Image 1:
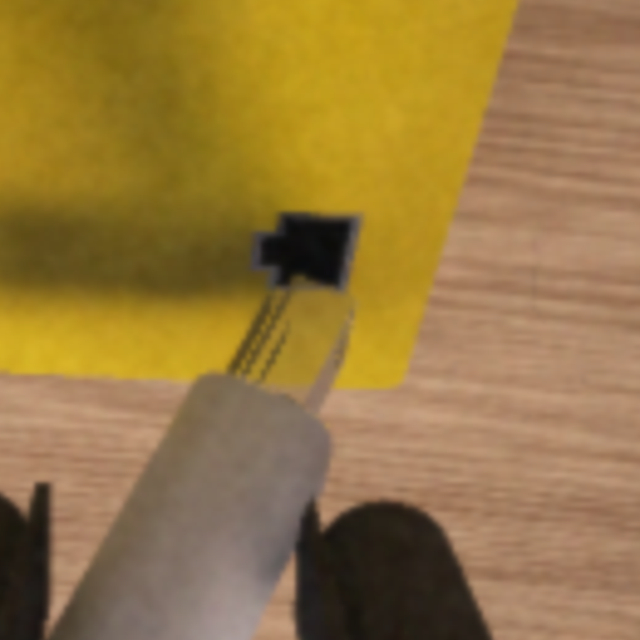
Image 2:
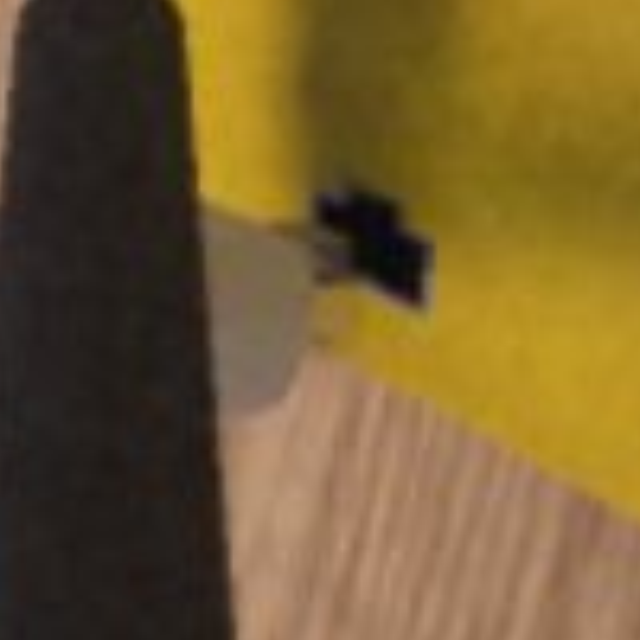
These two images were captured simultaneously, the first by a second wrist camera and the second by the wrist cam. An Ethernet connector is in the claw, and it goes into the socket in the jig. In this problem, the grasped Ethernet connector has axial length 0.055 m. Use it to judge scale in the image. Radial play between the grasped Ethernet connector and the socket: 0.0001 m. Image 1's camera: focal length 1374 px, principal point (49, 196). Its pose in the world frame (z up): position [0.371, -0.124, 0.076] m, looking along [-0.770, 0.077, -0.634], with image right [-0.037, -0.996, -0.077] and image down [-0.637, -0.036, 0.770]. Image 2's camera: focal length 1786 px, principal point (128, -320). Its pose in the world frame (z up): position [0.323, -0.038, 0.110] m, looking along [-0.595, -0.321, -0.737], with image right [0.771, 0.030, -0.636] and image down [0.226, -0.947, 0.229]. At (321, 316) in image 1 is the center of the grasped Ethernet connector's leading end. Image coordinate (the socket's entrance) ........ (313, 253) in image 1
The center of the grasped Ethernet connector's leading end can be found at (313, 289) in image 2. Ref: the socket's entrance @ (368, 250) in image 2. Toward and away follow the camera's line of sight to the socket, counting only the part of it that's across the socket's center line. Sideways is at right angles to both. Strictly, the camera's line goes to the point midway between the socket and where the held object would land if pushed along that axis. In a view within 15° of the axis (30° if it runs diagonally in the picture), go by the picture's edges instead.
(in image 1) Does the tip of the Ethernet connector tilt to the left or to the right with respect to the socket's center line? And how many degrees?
Right, 25°
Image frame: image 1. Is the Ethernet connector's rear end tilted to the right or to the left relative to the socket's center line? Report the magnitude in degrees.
Left, 25°
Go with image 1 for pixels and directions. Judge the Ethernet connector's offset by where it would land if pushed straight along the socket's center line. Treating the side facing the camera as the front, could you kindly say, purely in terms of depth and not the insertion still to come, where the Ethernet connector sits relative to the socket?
Behind it
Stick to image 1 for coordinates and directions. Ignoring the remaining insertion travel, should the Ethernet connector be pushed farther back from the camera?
No.
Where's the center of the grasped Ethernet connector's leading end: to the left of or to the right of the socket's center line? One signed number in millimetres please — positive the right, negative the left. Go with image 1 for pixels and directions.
0
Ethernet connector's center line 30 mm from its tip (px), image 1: (195, 557)
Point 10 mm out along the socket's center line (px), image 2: (308, 302)
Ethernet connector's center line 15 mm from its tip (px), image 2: (223, 300)
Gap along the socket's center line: 7 mm
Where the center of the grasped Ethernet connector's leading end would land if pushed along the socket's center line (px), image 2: (357, 250)
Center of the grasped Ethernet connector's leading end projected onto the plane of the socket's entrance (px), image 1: (318, 259)
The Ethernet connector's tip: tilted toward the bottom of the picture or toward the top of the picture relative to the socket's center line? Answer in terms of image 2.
Down
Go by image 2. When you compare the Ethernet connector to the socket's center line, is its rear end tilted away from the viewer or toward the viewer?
Toward
